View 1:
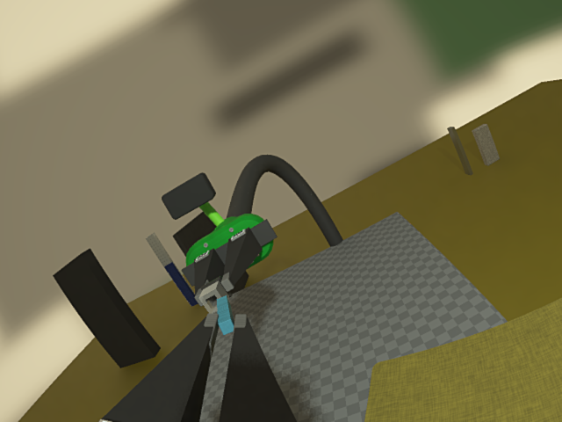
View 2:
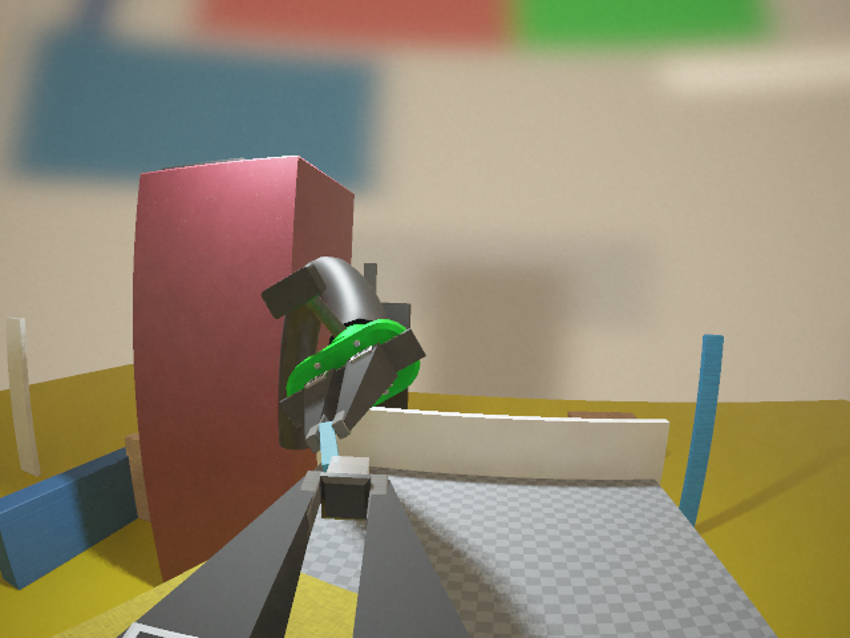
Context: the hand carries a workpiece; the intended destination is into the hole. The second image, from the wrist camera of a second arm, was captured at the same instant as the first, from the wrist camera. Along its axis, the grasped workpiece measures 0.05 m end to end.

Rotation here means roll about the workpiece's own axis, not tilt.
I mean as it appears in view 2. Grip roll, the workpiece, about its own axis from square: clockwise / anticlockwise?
clockwise
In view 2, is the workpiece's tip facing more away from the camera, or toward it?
toward
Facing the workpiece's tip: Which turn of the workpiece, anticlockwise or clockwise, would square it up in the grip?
anticlockwise
